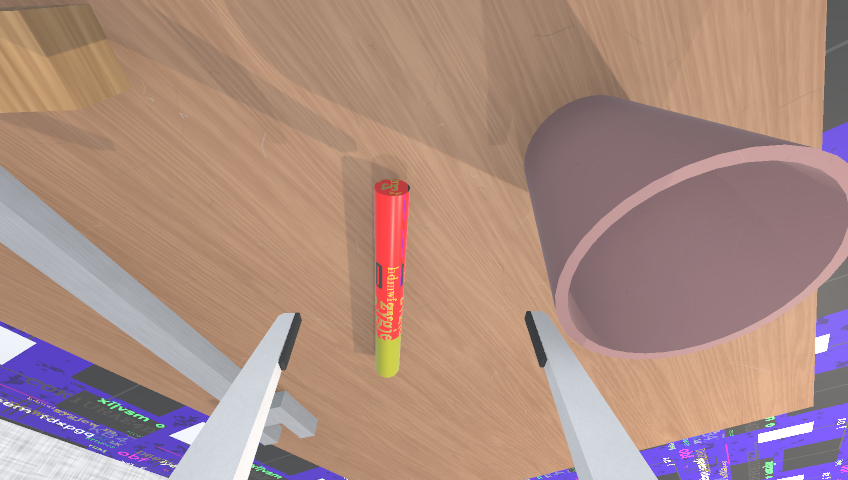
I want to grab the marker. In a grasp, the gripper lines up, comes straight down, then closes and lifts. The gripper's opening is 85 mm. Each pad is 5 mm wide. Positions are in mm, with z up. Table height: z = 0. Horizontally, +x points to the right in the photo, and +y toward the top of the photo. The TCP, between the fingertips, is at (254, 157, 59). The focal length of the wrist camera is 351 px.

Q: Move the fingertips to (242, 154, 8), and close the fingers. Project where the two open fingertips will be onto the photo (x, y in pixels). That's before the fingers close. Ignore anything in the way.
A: (305, 239) and (475, 239)

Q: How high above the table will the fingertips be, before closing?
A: 8 mm

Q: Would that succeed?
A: Yes

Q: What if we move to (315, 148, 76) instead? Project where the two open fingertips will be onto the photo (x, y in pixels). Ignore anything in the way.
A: (466, 365) and (698, 363)

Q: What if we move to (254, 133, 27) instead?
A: (328, 296) and (500, 295)

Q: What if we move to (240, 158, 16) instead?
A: (295, 243) and (474, 243)

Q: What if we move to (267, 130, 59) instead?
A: (346, 357) and (545, 355)

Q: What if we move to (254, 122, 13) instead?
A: (336, 291) and (492, 290)

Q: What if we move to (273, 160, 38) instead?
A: (359, 271) and (559, 270)
